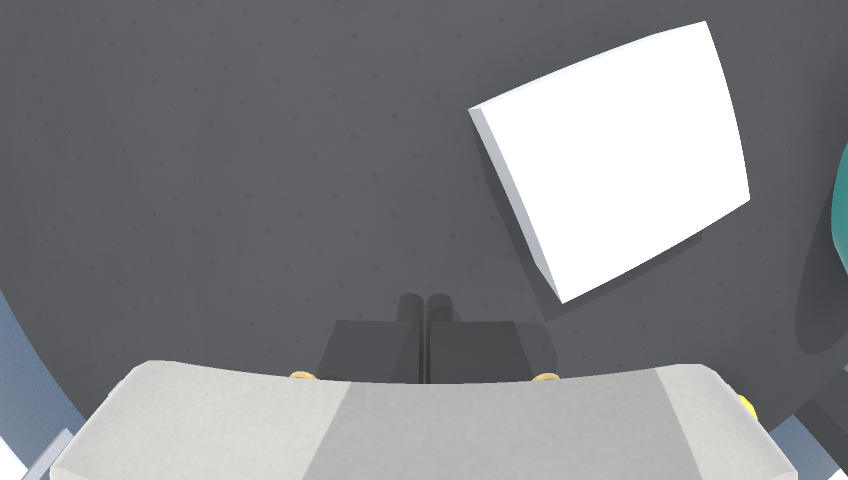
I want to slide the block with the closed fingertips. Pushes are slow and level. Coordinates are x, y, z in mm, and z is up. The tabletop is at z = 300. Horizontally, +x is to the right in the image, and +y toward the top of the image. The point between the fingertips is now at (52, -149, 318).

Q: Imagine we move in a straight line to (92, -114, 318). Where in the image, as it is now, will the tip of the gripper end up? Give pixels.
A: (586, 189)

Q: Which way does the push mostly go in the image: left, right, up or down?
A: right

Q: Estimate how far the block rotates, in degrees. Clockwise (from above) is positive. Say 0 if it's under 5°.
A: 0

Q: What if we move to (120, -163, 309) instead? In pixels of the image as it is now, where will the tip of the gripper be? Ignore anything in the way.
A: (627, 332)

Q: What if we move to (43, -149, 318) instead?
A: (389, 318)

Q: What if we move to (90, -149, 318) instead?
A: (561, 315)

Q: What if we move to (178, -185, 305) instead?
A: (718, 358)

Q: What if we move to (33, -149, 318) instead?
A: (353, 317)
